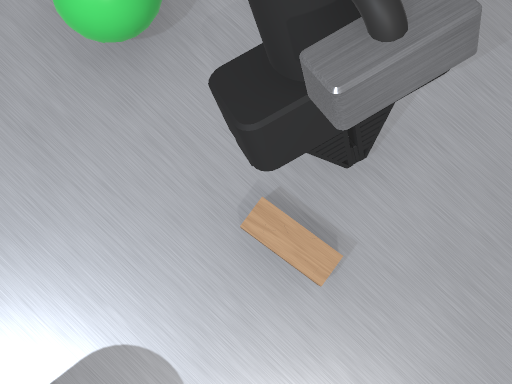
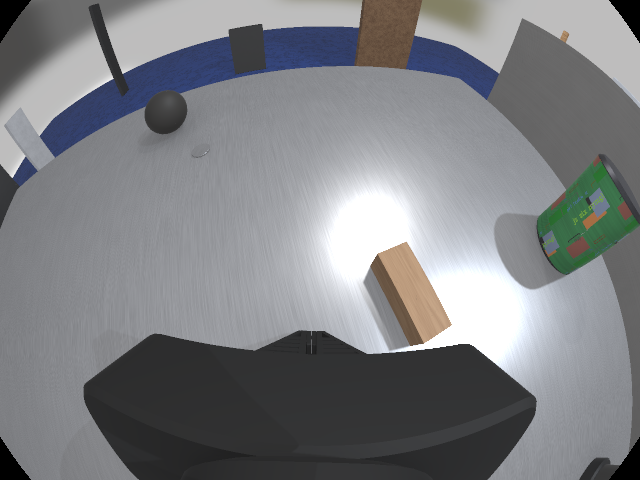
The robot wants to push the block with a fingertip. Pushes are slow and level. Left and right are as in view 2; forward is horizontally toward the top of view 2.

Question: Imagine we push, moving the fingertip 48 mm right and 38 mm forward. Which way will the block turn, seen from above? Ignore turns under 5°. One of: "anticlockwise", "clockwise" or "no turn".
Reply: clockwise

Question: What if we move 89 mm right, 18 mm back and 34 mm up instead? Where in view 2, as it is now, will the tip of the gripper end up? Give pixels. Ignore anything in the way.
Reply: [495, 350]
